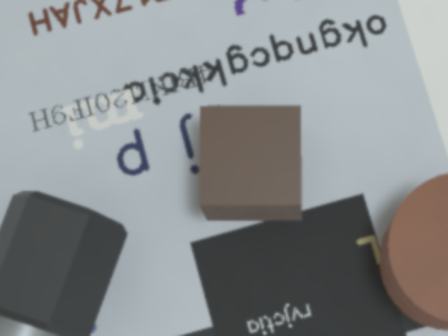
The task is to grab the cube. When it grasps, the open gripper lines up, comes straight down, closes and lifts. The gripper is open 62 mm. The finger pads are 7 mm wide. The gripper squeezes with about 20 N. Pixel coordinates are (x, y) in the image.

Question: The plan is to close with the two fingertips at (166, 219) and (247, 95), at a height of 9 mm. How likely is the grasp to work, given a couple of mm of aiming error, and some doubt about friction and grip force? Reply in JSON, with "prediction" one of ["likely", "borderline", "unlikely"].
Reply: {"prediction": "unlikely"}
